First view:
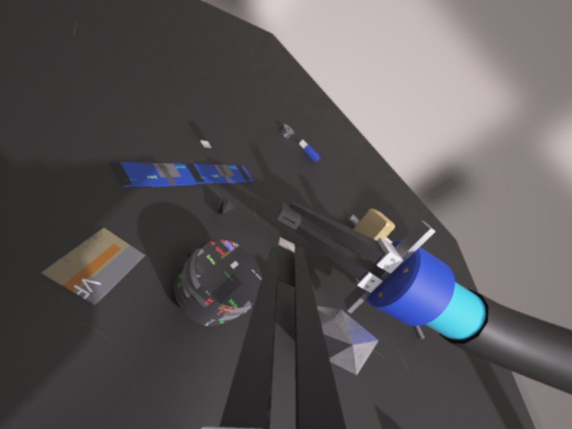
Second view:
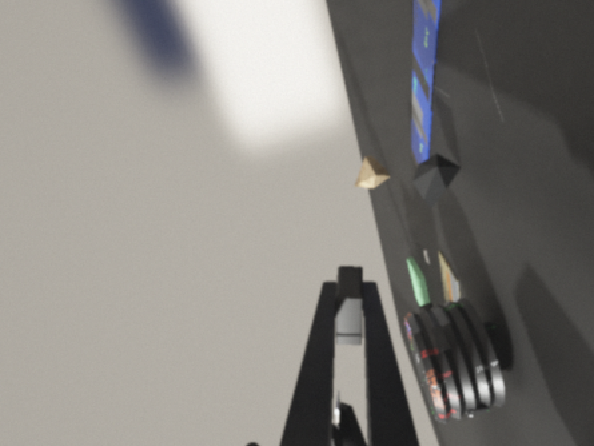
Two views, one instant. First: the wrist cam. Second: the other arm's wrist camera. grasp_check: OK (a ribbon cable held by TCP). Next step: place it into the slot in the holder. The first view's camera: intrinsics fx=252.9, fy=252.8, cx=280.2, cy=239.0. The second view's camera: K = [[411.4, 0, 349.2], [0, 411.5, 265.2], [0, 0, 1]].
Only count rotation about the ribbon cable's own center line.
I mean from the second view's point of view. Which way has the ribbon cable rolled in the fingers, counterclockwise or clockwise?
counterclockwise
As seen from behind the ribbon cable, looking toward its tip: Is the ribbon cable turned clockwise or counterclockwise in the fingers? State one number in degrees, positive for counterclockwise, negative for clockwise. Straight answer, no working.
-27.8
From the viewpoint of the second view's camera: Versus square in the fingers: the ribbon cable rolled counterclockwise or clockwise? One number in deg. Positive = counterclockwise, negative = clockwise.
27.8
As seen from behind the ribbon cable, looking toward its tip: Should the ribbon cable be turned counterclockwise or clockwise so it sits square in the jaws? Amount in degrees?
27.8° counterclockwise
